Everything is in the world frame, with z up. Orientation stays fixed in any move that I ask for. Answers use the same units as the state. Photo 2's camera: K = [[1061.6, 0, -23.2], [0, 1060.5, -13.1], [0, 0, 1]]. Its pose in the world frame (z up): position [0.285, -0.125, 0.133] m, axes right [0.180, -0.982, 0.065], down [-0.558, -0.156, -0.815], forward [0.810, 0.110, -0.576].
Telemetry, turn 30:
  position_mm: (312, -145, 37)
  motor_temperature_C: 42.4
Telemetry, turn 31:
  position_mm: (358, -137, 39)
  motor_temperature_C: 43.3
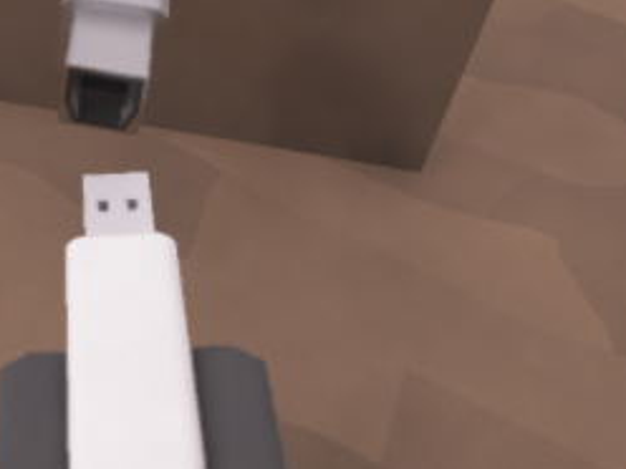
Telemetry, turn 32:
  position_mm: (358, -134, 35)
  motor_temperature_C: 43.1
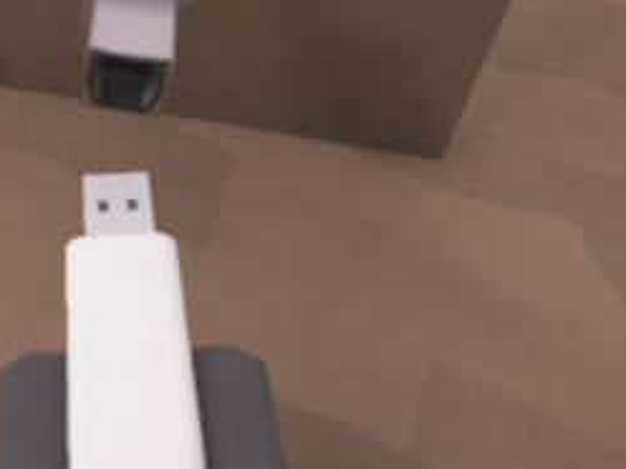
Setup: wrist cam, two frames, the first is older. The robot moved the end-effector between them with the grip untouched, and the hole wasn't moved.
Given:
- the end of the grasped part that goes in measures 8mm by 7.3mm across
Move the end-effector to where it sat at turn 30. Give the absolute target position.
(312, -145, 37)
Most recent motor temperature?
43.1 C
